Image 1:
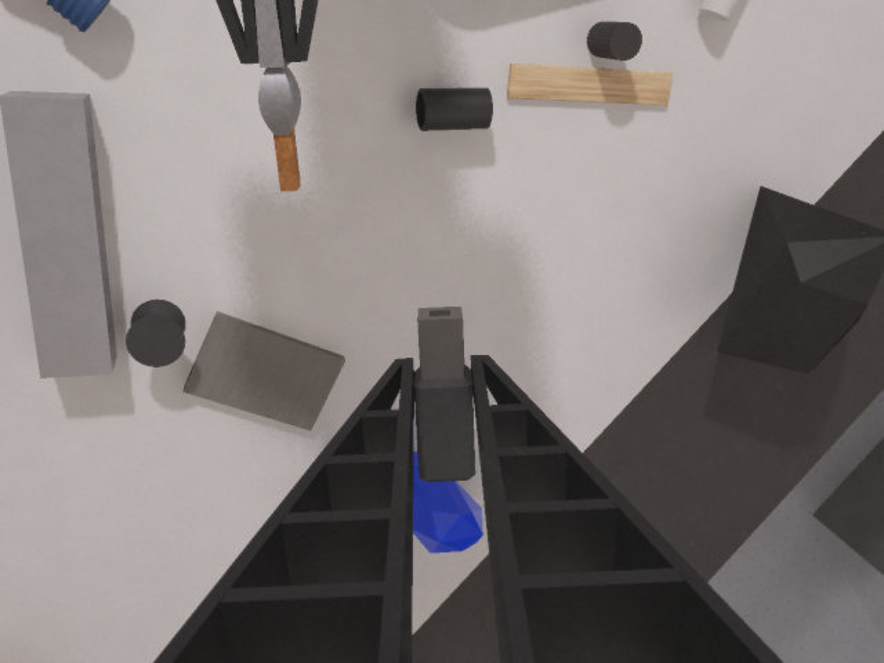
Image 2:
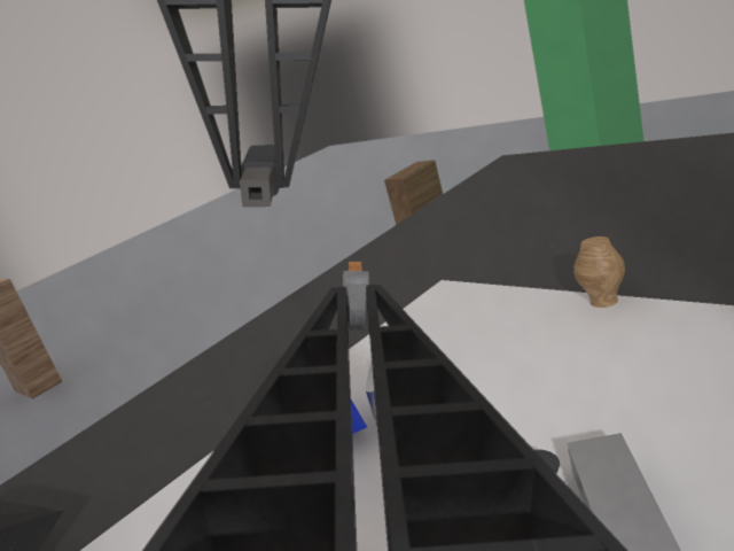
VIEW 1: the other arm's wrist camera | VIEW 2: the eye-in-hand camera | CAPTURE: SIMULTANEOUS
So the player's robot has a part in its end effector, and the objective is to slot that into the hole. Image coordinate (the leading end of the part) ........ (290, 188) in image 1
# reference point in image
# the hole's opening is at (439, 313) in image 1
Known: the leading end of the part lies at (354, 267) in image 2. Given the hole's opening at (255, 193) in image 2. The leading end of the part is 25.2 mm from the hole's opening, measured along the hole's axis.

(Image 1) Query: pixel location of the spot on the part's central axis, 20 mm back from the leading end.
(279, 93)

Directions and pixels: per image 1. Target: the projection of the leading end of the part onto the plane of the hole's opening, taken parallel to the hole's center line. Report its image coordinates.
(302, 301)

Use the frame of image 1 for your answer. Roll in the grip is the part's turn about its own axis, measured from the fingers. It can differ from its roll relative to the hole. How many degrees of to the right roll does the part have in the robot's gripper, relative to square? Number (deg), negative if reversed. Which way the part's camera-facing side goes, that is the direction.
-5

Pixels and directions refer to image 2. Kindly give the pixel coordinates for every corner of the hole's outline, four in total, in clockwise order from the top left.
(248, 187), (261, 187), (262, 199), (249, 200)

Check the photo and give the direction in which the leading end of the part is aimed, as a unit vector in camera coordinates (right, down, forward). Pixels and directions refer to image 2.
[-0.03, -0.31, 0.95]

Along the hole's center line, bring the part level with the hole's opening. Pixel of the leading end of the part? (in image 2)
(352, 234)

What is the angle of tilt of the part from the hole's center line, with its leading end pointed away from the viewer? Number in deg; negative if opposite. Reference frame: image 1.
9

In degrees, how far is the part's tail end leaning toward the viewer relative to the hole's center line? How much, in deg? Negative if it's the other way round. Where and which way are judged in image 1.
9

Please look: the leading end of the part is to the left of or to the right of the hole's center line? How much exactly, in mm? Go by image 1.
29.4 mm left

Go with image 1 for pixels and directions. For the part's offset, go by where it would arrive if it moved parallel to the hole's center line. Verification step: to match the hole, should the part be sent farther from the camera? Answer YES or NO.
NO

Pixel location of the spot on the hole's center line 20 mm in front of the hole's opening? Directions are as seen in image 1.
(435, 216)

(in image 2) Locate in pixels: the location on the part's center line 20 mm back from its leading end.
(355, 289)

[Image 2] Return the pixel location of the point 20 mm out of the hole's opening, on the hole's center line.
(247, 216)

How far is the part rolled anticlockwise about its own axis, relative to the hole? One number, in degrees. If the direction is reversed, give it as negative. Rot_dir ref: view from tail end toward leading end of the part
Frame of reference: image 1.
-2

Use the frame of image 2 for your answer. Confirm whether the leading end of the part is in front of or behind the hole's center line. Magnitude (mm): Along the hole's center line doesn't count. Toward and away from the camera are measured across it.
10.0 mm behind
